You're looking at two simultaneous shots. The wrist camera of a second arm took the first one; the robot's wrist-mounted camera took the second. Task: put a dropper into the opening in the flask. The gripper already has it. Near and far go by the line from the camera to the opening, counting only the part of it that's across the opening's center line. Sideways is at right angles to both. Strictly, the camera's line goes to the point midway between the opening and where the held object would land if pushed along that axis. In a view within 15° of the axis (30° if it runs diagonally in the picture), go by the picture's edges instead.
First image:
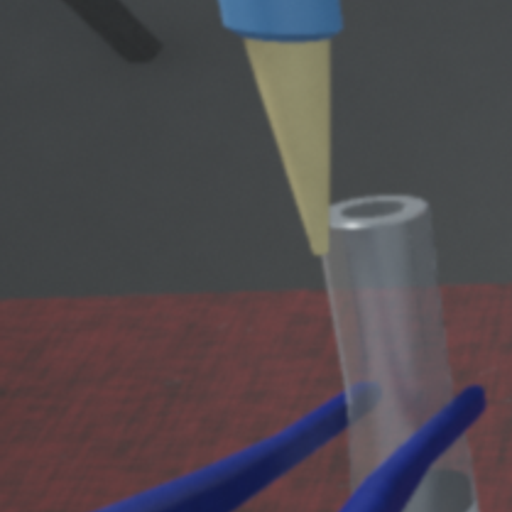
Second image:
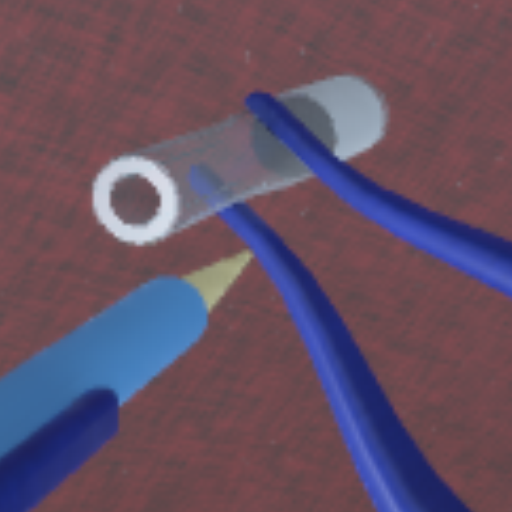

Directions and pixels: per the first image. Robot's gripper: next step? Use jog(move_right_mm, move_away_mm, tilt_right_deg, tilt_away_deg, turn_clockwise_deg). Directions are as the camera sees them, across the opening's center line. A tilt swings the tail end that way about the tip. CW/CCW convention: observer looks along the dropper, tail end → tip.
jog(6.3, 18.6, -1, 7, 0)
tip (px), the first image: (321, 252)
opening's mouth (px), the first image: (374, 209)
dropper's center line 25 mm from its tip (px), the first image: (287, 36)
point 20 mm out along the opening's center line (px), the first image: (353, 70)
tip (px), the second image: (247, 255)
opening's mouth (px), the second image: (134, 200)
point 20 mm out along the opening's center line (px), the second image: (45, 236)
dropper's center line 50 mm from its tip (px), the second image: (66, 390)
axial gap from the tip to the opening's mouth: 1.2 mm
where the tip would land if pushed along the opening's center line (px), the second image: (251, 253)
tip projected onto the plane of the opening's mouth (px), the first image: (322, 261)

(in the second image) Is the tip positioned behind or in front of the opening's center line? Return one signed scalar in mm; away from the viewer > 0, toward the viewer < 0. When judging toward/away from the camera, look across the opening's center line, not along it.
-12.8
